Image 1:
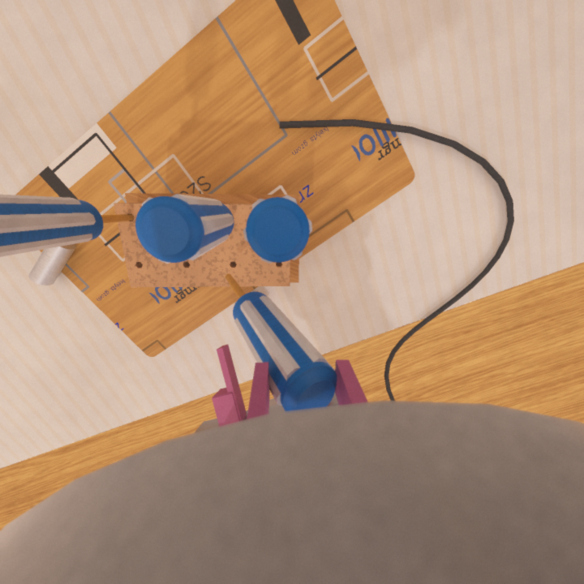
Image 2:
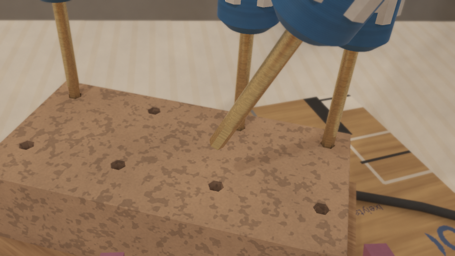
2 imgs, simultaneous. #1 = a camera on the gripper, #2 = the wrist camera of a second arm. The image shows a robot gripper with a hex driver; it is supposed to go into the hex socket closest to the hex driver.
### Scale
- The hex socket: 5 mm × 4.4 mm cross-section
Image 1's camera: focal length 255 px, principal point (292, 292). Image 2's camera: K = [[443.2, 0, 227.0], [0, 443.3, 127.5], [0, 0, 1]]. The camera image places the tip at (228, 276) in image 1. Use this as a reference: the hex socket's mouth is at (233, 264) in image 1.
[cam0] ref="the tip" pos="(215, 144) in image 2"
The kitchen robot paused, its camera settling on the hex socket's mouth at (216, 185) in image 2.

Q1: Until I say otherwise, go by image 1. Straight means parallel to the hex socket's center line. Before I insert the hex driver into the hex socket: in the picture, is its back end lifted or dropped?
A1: Dropped

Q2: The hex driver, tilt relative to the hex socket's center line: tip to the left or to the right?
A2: Left

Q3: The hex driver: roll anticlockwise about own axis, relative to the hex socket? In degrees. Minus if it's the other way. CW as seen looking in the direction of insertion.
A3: -0.9

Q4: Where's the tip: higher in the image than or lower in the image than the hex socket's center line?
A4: Lower

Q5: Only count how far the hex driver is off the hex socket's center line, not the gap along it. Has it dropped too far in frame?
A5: Yes
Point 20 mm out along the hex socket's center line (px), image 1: (227, 271)
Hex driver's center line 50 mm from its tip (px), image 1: (253, 311)
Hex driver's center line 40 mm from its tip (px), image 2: (291, 39)
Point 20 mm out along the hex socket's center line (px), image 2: (219, 134)
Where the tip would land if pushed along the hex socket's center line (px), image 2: (213, 193)
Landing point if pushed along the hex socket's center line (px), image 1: (233, 269)
